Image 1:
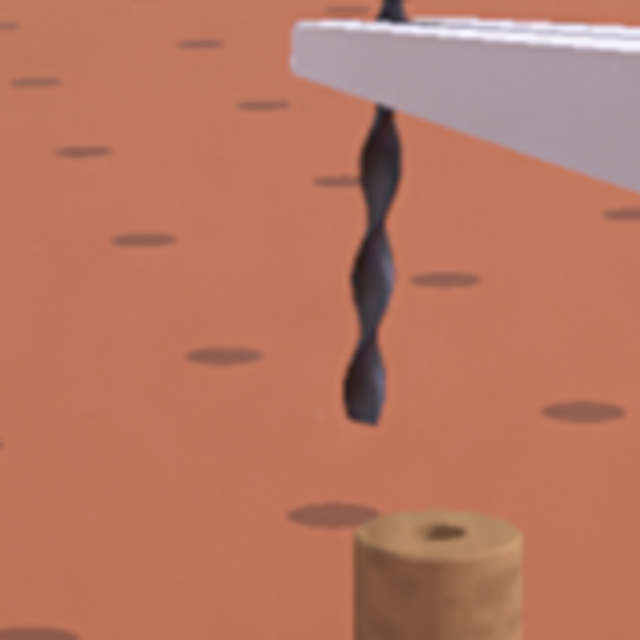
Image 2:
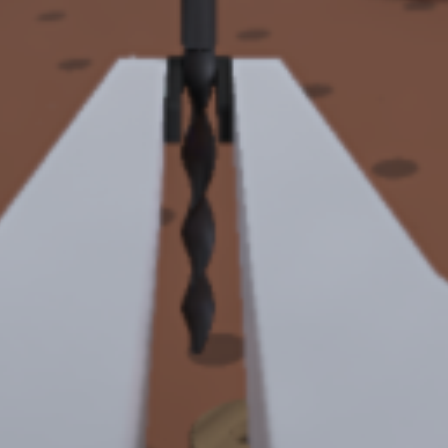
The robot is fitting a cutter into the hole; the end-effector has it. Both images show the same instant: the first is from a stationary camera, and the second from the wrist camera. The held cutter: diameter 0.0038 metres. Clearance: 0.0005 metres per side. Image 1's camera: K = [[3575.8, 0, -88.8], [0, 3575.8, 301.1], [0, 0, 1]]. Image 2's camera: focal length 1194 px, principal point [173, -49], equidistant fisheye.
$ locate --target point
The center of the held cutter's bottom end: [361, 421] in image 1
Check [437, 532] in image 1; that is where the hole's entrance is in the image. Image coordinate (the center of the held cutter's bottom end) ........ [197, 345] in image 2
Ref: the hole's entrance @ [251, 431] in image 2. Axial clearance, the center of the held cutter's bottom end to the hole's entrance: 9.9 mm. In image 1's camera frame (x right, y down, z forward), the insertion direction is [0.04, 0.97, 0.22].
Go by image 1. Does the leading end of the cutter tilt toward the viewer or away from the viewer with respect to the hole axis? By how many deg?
3° toward
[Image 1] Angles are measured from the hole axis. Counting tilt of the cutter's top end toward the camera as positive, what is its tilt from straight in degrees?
-3°
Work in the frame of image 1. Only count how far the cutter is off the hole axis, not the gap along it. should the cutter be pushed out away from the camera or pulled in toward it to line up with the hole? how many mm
pushed out away from the camera, 0.8 mm
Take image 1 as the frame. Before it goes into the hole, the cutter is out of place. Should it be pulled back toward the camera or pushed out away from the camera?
Pushed out
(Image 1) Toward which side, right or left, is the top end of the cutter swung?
right
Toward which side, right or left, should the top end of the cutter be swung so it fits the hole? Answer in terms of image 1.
left
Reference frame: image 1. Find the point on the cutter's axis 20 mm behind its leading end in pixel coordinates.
[379, 184]
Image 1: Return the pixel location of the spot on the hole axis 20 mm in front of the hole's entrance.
[436, 300]
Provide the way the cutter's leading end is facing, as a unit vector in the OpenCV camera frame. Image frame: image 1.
[-0.05, 0.98, 0.18]
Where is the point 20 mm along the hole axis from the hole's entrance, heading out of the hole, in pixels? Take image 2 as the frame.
[237, 280]
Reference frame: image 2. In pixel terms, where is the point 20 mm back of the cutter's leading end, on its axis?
[198, 186]
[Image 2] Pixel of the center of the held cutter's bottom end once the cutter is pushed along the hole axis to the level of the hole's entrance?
[205, 416]
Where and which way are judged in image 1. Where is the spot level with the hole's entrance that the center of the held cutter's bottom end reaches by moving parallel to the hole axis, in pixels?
[362, 535]
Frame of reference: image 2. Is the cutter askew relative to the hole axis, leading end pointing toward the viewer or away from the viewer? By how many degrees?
1° away
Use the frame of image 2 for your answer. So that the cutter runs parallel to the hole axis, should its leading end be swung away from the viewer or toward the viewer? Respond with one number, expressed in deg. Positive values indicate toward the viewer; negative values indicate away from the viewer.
1
